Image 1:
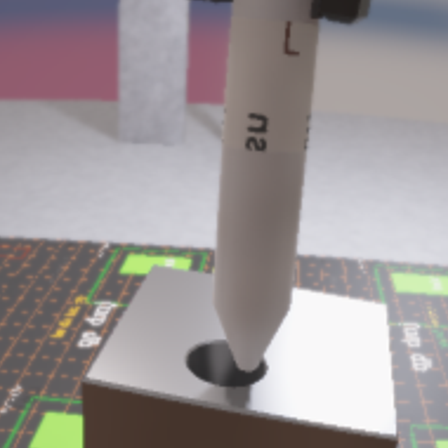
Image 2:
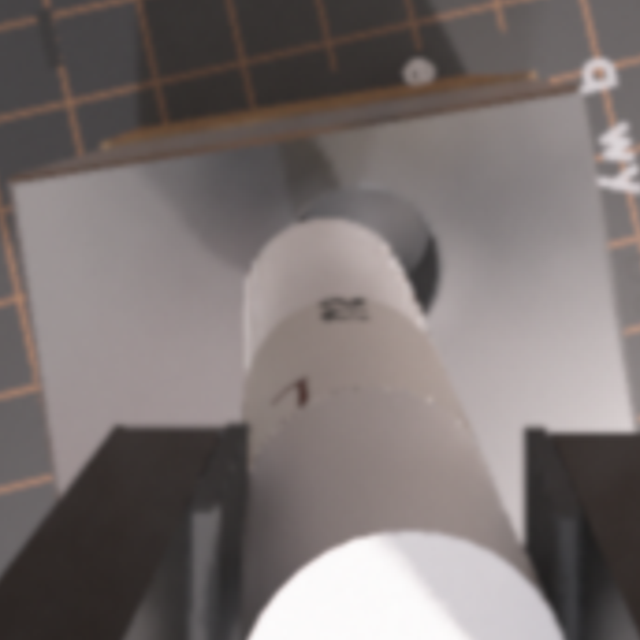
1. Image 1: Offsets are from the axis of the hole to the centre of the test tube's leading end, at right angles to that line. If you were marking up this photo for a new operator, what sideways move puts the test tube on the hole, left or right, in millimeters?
Left, 5.6 mm
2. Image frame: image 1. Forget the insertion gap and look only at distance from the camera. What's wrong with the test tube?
Too close to the camera.
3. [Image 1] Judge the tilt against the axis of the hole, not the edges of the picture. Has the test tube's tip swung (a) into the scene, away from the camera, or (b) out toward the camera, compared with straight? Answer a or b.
b
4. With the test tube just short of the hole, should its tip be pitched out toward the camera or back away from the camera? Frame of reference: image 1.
Back away from the camera
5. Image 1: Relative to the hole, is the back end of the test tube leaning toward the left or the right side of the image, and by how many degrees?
Toward the left side, 4 degrees
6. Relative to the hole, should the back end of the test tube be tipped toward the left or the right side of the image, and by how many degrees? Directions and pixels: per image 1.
Toward the right side, 4 degrees
